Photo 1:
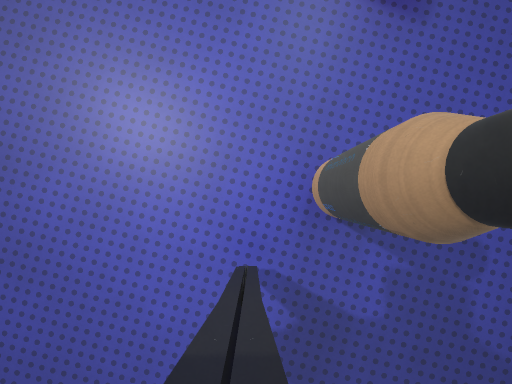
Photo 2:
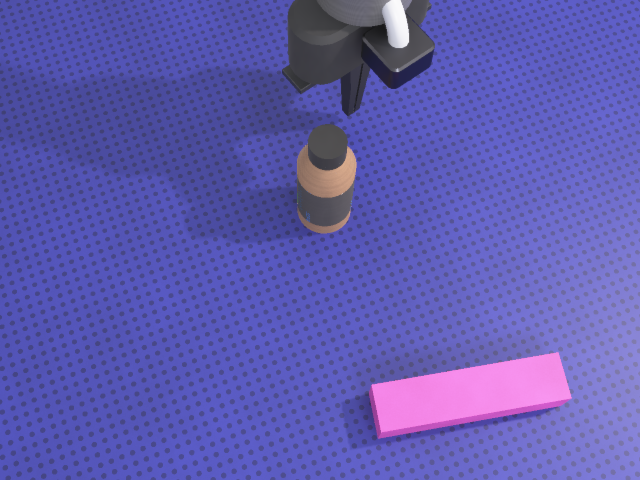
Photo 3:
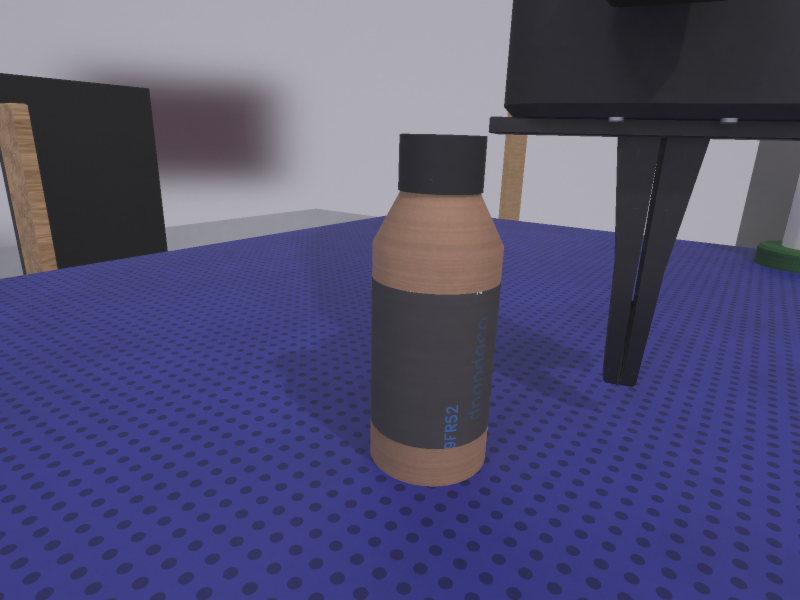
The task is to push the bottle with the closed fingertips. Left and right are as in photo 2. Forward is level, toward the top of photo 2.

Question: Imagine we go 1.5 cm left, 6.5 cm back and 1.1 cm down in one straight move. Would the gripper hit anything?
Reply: Yes
